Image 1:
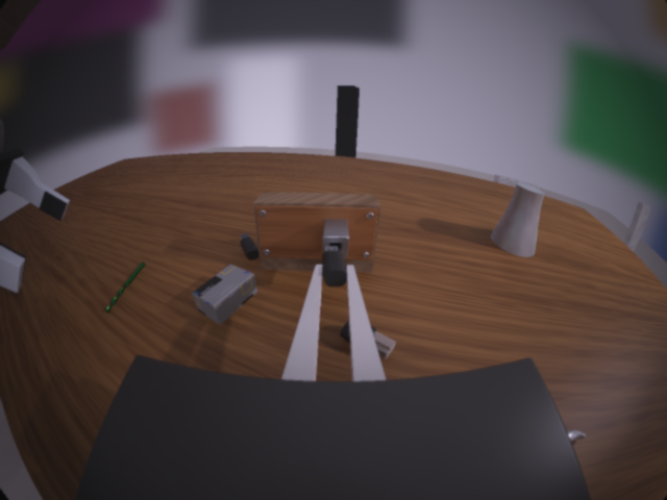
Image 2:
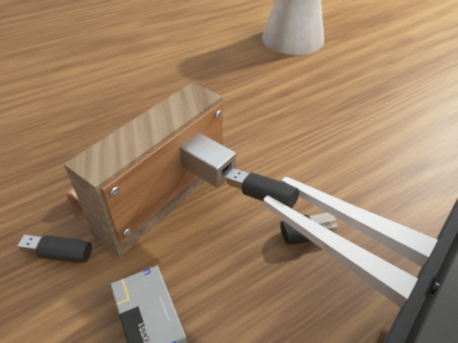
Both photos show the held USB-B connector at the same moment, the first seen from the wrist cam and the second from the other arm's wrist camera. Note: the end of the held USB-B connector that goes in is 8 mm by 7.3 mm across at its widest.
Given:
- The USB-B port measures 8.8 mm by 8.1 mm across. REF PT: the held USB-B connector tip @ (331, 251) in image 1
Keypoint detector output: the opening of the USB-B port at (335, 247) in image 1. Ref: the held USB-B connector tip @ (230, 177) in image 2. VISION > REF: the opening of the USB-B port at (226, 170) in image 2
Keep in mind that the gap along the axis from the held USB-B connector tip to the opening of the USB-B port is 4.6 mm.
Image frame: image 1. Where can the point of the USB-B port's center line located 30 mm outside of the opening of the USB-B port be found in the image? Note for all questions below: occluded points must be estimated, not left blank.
(335, 274)

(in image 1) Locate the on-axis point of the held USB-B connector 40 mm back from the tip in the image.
(335, 278)

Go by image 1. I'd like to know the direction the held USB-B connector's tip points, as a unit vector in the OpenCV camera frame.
[-0.08, -0.34, 0.94]

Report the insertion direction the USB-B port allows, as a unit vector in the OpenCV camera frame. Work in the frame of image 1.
[0.00, -0.52, 0.86]

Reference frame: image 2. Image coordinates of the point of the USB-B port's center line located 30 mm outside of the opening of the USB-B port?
(269, 195)

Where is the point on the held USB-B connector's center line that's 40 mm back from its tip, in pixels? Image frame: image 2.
(293, 198)

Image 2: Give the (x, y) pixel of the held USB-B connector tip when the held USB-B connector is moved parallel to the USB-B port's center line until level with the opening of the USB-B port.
(223, 173)

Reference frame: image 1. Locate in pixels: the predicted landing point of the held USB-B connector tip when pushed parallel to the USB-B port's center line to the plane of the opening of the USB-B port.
(331, 247)

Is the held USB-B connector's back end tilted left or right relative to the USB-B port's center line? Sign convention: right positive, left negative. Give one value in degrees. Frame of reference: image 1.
4

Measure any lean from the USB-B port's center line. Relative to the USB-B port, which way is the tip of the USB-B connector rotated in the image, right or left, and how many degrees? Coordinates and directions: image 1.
Left, 4 degrees

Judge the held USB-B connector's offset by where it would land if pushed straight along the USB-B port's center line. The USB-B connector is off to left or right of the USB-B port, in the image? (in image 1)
Left

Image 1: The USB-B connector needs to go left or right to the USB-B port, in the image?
Right

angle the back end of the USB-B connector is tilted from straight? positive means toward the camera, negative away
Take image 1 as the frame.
+11°

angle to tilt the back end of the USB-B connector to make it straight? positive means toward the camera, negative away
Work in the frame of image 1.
-11°

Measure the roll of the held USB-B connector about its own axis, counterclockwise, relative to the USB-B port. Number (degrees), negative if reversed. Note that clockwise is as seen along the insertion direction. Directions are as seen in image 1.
1

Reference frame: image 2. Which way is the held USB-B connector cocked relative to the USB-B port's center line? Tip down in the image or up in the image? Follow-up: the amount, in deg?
Down, 10°

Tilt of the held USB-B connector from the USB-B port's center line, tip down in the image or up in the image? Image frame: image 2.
Down
